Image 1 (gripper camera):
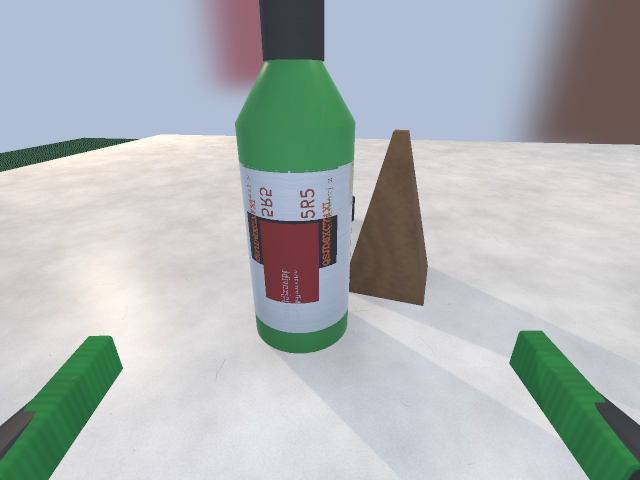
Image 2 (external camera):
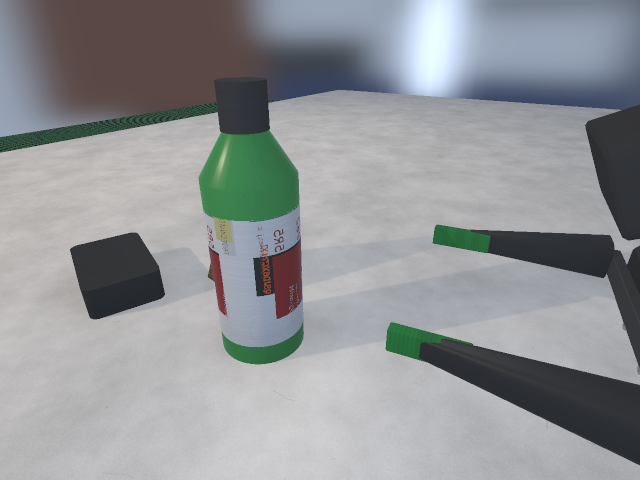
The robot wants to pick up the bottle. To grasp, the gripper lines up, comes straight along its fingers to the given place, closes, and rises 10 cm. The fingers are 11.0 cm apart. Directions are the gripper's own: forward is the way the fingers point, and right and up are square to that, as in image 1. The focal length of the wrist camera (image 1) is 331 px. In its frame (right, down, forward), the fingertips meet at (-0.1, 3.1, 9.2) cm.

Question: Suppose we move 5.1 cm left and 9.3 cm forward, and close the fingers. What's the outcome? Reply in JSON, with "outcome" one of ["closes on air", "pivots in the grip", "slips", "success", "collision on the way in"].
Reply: {"outcome": "collision on the way in"}

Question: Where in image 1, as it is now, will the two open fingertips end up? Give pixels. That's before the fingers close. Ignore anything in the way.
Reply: (114, 223) and (323, 222)
